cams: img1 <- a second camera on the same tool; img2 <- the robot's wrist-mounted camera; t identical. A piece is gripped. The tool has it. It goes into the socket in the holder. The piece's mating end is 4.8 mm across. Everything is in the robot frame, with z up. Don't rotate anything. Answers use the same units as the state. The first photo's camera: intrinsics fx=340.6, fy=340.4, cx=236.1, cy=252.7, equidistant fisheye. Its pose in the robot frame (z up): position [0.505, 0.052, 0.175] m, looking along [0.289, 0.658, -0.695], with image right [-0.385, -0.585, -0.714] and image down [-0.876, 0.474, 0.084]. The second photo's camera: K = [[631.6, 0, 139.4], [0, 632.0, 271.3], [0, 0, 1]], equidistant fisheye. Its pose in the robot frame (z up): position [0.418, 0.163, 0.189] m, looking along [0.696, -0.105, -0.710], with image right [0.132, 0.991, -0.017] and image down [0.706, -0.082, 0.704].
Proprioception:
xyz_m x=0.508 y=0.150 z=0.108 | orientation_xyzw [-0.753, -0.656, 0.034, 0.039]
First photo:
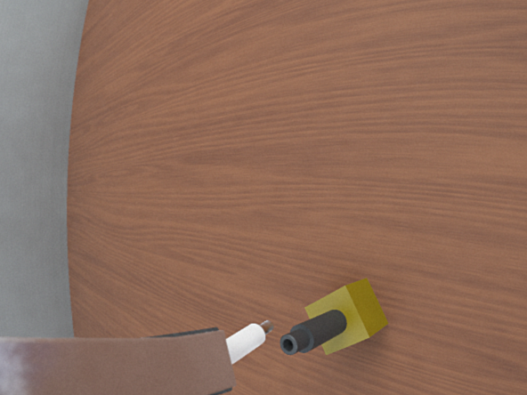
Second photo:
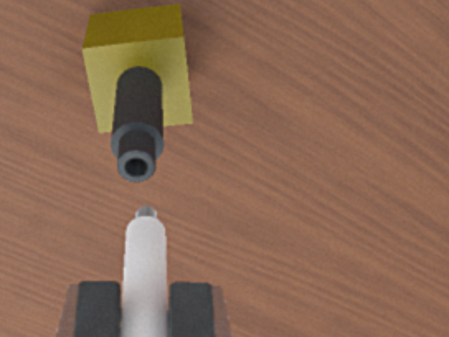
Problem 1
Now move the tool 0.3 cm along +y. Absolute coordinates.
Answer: x=0.508 y=0.153 z=0.108
